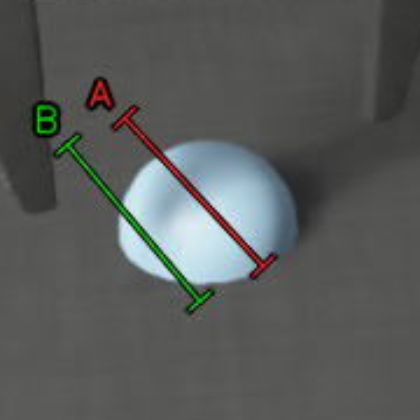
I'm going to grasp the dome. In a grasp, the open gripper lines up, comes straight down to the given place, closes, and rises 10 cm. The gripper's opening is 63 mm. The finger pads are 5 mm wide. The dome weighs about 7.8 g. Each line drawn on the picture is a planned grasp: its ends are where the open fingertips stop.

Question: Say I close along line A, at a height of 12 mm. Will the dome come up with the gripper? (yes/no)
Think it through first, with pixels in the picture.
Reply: Open fingertips: [124, 118] and [263, 266]
Way in: clear.
The fingers overlap it by 6 mm from their tips.
They meet a corner or a slope.
That's too steep for friction to hold.
Answer: no
